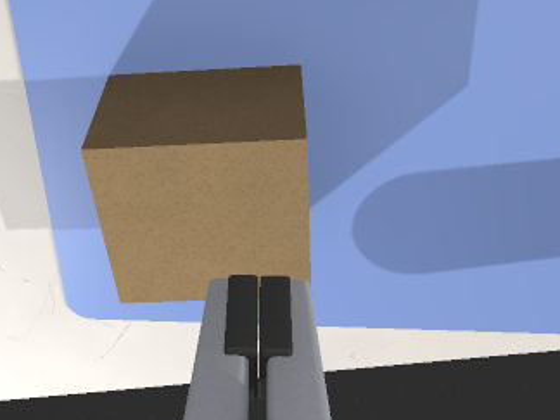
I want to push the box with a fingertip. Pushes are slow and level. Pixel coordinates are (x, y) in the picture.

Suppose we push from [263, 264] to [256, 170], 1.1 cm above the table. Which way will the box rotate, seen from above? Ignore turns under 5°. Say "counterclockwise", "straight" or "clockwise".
counterclockwise
